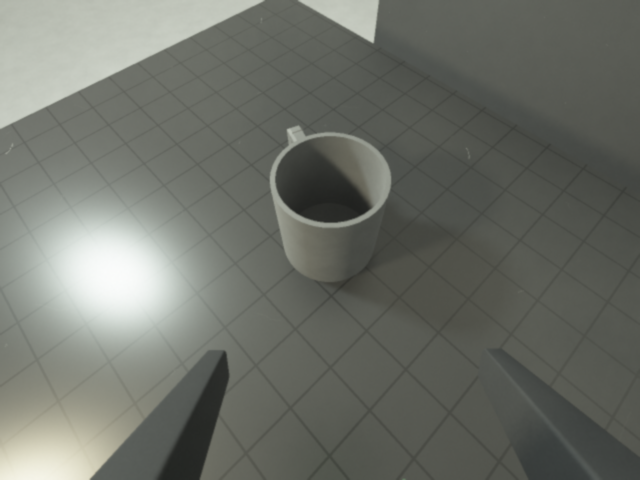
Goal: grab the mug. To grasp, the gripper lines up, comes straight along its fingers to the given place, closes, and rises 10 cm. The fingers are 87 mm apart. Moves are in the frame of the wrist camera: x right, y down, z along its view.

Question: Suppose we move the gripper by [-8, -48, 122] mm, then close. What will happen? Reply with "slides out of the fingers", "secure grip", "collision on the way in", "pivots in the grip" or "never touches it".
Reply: slides out of the fingers
